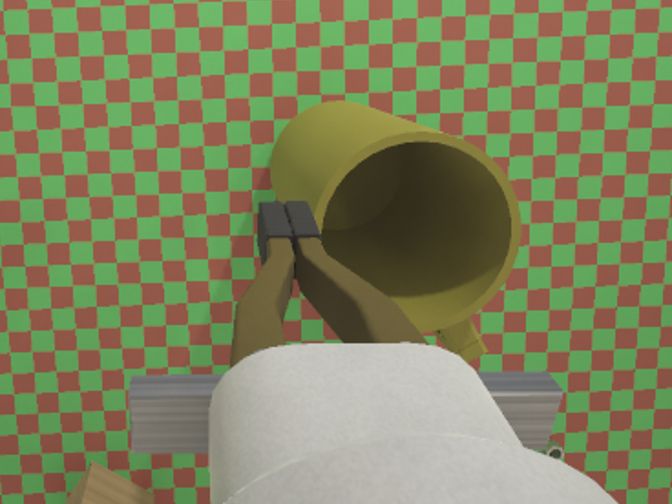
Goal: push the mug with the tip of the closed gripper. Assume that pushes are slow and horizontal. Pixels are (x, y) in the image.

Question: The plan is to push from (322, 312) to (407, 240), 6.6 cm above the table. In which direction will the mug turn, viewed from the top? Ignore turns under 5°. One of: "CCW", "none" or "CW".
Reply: CCW
